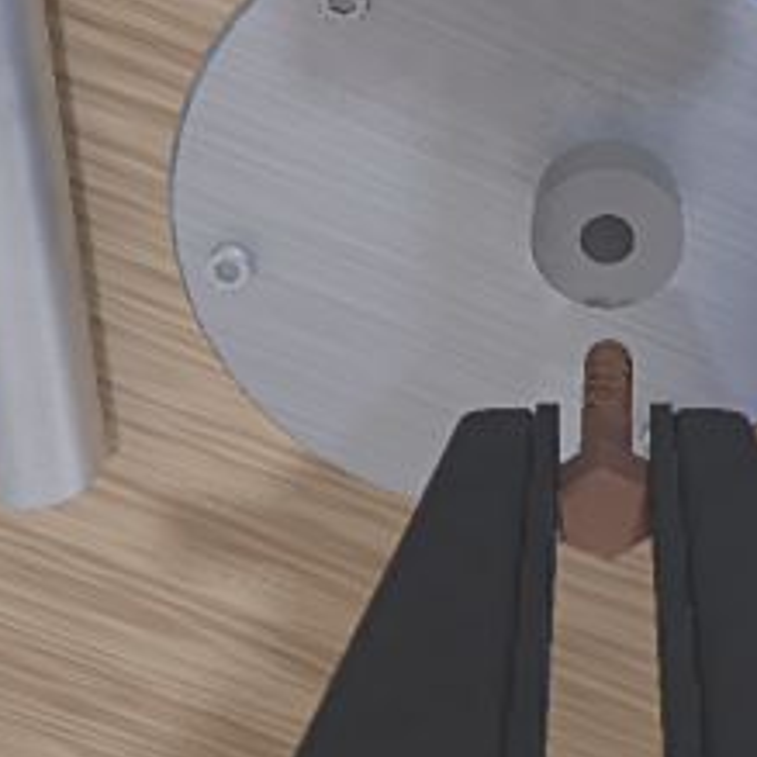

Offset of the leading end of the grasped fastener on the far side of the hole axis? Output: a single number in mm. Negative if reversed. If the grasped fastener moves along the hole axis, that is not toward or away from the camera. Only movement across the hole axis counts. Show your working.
Tip at (608, 359), hole at (607, 239)
Gap along the axis ≈ 16.8 mm
Pushed straight in, it lands at (608, 272)
Its miss has a component of 32.2 px farther from the camera
Scale that way ≈ 7.72 px/mm
Offset = 32.2 / 7.72 = 4.2 mm
Answer: 4.2
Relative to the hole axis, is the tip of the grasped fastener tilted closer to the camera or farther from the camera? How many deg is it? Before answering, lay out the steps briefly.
Tip at (608, 359)
20 mm back along its center line: (604, 491)
If it were straight, that would be at (609, 501)
The difference has a component of 10.3 px closer to the camera
At about 9.91 px/mm, that's 10.3 / 9.91 = 1.0 mm
Its back end leans asin(1.0 / 20) = 3° that way, so its tip points farther from the camera
Answer: Farther, 3 degrees
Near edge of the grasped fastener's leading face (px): (608, 338)
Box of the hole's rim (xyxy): [579, 214, 635, 264]
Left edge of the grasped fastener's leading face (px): (585, 359)
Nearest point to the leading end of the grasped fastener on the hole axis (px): (607, 323)
